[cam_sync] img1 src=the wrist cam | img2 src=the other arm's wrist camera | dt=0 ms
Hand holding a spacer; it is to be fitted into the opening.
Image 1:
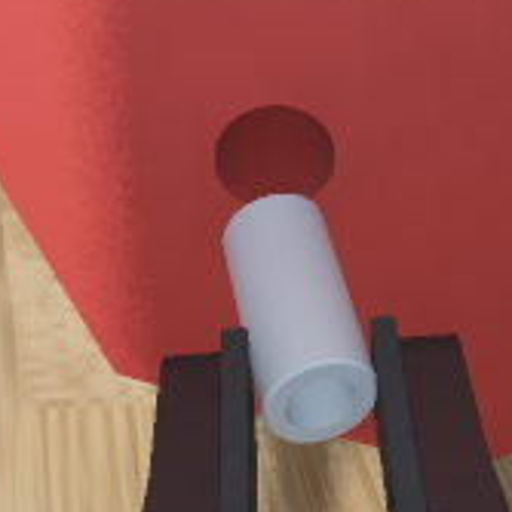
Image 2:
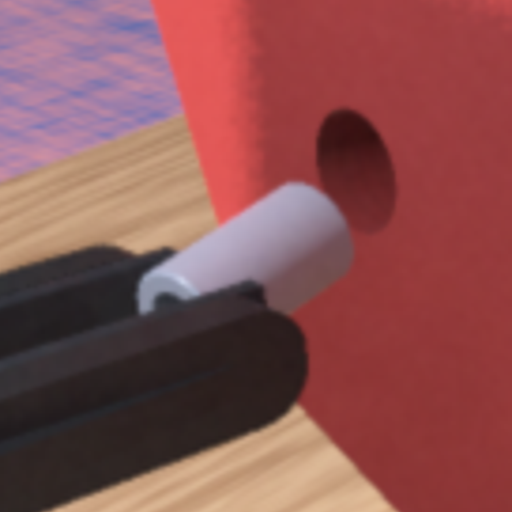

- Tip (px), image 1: (273, 233)
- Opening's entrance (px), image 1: (274, 158)
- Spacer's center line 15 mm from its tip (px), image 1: (312, 372)
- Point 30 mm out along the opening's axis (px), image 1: (285, 406)
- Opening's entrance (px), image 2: (355, 171)
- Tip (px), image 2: (312, 232)
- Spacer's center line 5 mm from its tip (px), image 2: (276, 256)
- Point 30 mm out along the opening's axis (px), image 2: (74, 254)
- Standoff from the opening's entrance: 5 mm
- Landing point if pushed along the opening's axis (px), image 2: (355, 218)
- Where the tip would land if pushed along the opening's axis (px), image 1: (272, 199)
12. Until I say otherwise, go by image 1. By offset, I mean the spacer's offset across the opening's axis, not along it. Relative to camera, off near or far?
Far
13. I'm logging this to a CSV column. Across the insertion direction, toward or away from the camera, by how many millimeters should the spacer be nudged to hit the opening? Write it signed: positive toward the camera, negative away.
5
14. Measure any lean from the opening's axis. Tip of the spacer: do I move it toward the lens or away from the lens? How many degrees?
Away from the lens, 9.3°
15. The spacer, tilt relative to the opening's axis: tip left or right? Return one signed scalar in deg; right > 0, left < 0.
-10.6
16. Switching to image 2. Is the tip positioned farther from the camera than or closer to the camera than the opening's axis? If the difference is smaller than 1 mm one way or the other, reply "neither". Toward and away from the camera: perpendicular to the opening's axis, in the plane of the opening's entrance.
Farther
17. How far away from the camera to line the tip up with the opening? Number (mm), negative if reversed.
-2
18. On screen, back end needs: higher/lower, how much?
Higher, 12.7°
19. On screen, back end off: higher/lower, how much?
Lower, 12.7°
